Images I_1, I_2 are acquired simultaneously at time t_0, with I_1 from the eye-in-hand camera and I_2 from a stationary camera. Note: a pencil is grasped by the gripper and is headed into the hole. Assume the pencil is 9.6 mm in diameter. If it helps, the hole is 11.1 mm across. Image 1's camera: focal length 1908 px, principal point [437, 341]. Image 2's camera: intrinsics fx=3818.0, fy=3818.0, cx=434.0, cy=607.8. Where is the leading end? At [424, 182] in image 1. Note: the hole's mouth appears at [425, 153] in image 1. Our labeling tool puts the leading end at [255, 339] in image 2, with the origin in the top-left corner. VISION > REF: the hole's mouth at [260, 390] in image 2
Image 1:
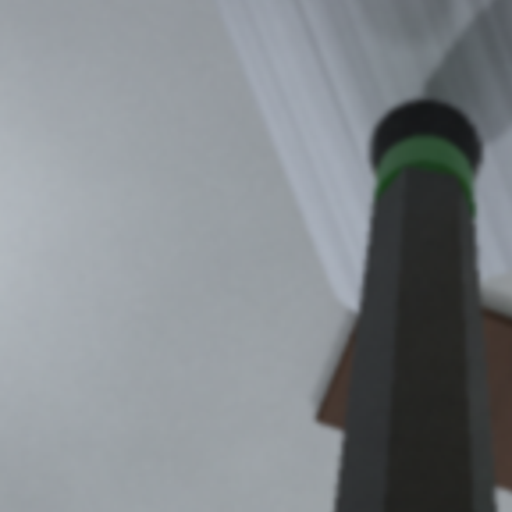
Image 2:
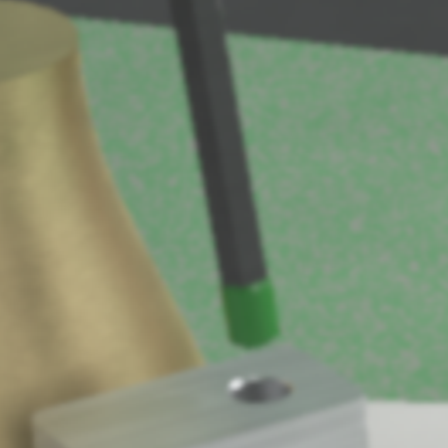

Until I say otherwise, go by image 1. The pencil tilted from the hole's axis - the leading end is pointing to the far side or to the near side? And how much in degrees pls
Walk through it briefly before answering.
Leading end at [424, 182]
50 mm back along its center line: [420, 347]
If it were straight, that would be at [414, 413]
The difference has a component of 64.8 px to the near side
At about 12.35 px/mm, that's 64.8 / 12.35 = 5.2 mm
Its rear end leans asin(5.2 / 50) = 6° that way, so its leading end points to the far side
Answer: 6 degrees to the far side
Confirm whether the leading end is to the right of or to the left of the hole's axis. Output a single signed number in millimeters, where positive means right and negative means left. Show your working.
Leading end at [424, 182], hole at [425, 153]
Gap along the axis ≈ 9.8 mm
Pushed straight in, it lands at [426, 149]
Its miss has a component of 0.3 px right
Scale that way ≈ 9.81 px/mm
Offset = 0.3 / 9.81 = 0.0 mm
Answer: 0.0
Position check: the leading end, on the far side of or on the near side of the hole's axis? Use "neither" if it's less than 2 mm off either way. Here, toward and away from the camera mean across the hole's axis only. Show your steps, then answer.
Image 1: leading end at [424, 182], hole at [425, 153]
Image 2: leading end at [255, 339], hole at [260, 390]
Let g be the gap along the axis, d the offset away from image 1's camera, and s the offset to the right in image 1
s ≈ 0.0 mm
In image 1 it looks 2.9 mm out along the axis: 0.32 g + 0.95 d = 2.9
In image 2 it looks 9.0 mm out along the axis: 0.92 g + 0.04 d + 0.4 s = 9.0
Solving: g = 9.8 mm, d = -0.2 mm
Answer: neither
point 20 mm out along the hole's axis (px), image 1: [422, 223]
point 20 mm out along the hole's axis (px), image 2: [254, 286]
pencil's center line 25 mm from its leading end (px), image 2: [232, 210]
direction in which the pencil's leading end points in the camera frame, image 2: [0.14, 0.88, 0.46]
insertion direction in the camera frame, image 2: [0.04, 0.89, 0.46]
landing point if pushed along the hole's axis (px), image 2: [258, 390]
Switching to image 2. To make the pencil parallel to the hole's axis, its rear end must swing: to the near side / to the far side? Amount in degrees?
0 degrees
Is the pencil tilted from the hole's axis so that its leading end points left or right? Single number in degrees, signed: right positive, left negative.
6
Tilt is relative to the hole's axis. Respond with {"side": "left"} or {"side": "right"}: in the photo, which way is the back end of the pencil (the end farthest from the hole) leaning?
{"side": "left"}
